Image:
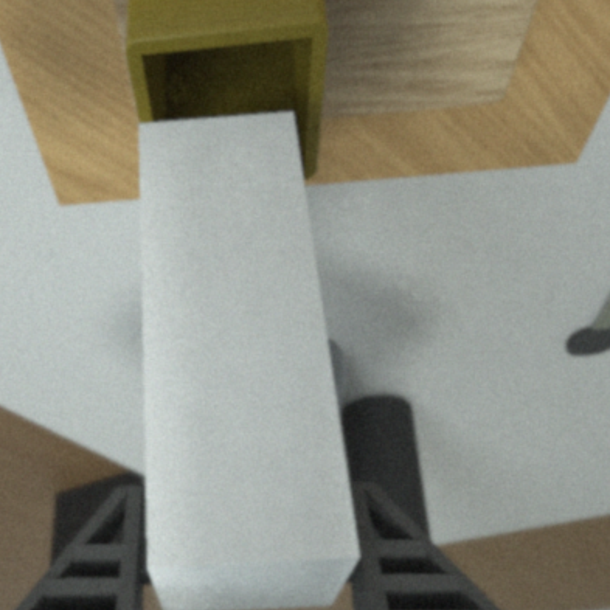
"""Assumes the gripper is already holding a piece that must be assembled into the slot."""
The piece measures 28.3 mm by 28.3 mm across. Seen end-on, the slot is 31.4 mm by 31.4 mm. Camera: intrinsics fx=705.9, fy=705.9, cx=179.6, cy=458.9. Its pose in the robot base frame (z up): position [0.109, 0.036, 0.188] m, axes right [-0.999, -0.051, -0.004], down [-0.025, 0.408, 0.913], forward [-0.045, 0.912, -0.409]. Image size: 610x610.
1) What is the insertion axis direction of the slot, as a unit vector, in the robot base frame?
[0.00, 0.00, -1.00]
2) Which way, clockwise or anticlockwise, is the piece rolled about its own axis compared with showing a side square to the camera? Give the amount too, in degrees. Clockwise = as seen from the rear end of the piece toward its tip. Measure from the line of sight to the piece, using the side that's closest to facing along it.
3 deg clockwise
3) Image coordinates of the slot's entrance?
[229, 118]
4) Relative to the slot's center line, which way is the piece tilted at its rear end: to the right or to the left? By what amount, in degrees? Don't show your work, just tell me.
2 deg right
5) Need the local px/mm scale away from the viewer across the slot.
4.2
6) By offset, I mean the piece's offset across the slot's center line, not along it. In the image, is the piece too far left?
Yes
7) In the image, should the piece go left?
No
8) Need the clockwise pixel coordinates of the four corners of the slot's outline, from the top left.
[140, 54], [312, 36], [304, 171], [163, 183]
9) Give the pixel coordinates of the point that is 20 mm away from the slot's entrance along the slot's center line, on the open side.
[232, 193]
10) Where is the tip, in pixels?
[216, 177]
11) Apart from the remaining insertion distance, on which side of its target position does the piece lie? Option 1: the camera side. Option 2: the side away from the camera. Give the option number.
2
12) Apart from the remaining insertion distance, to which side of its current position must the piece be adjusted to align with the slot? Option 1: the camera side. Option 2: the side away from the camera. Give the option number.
1
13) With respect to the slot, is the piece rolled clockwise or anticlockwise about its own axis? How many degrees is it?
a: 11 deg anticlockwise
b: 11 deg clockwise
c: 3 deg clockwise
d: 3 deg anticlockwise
c
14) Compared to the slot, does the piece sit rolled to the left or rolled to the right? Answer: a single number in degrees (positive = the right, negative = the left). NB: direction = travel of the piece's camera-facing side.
3
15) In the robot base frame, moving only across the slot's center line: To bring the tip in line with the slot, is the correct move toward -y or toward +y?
-y
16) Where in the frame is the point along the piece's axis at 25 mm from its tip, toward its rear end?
[224, 276]
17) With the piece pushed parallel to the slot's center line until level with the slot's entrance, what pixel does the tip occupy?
[215, 135]
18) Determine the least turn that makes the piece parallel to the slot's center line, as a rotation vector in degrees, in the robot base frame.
[-1, 2, 0]
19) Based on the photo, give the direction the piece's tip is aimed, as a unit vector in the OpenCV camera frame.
[-0.04, -0.91, 0.42]
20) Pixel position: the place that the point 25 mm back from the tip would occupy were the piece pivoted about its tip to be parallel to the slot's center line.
[218, 277]
